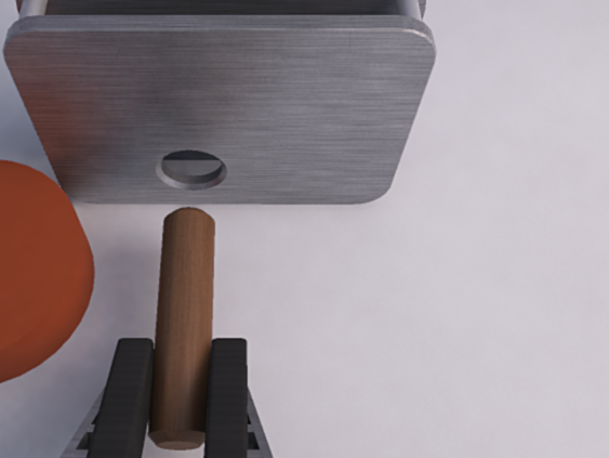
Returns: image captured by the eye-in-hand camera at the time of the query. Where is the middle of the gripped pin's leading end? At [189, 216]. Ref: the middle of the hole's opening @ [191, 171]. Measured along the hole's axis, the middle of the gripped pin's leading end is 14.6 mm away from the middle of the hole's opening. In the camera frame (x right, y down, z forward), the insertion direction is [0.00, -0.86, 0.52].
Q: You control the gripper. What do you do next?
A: It's lined up and straight, so guide it straight in.
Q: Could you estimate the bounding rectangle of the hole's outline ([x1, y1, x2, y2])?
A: [160, 153, 222, 187]
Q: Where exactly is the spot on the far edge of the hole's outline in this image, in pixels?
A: [190, 187]
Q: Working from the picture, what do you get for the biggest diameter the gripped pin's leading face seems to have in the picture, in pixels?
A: 36 px
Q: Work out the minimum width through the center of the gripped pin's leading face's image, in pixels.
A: 18 px
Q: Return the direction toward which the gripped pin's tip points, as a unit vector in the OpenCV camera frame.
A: [0.00, -0.86, 0.52]
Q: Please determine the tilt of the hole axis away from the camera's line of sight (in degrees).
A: 56°
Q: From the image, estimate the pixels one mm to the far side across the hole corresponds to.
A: 2.1
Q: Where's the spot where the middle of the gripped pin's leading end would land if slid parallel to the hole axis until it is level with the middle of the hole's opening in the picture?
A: [192, 170]
